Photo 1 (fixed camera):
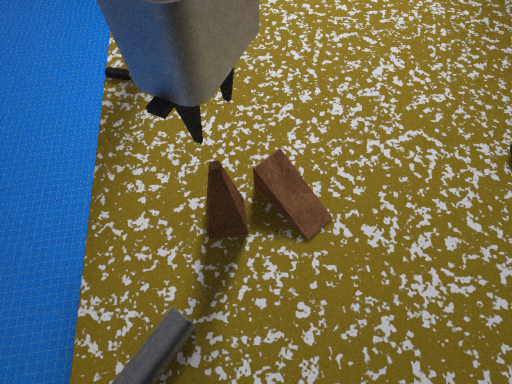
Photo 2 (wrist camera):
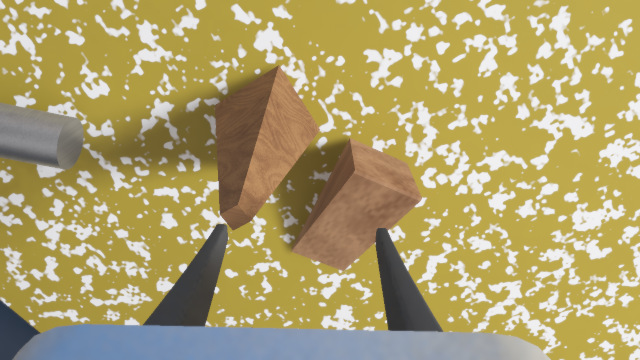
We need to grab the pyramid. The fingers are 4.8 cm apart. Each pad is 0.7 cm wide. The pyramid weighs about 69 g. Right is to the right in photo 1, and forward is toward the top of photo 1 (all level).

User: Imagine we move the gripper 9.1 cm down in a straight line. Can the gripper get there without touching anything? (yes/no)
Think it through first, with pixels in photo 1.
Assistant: Path of the gripper's tip: [213, 119] to [224, 174]
Height above the table: 14.8 cm to 5.7 cm
After 3.4 cm, a finger hits the pyramid at [208, 164].
Answer: no
